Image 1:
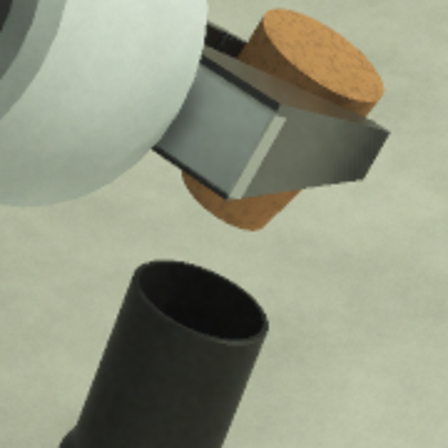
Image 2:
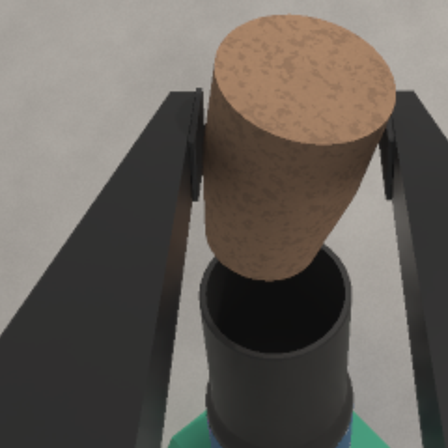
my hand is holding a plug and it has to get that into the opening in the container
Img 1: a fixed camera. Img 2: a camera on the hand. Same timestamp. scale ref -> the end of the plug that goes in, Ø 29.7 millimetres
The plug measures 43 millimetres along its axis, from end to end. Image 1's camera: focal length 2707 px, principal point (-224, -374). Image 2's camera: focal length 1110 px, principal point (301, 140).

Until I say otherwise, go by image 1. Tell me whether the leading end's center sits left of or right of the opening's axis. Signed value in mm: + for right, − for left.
-3.7
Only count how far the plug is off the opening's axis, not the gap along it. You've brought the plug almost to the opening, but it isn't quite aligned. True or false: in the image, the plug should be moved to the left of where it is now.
False
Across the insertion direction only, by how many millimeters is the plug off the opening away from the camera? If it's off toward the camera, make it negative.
-2.8 mm
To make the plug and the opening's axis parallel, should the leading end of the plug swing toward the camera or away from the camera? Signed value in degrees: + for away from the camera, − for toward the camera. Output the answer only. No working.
-1
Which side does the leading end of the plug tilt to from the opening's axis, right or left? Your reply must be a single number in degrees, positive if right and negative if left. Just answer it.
-12
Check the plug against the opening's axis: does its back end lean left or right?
Right
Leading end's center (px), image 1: (223, 196)
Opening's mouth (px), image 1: (201, 300)
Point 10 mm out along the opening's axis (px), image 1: (215, 264)
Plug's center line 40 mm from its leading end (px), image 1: (315, 65)
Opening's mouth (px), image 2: (275, 291)
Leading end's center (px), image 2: (261, 233)
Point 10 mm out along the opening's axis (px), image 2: (274, 266)
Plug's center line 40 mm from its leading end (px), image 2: (302, 90)
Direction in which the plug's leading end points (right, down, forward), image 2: [-0.20, 0.68, 0.71]
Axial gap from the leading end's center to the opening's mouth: 28.2 mm
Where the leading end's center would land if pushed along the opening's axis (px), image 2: (265, 307)
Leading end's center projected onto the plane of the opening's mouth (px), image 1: (184, 298)
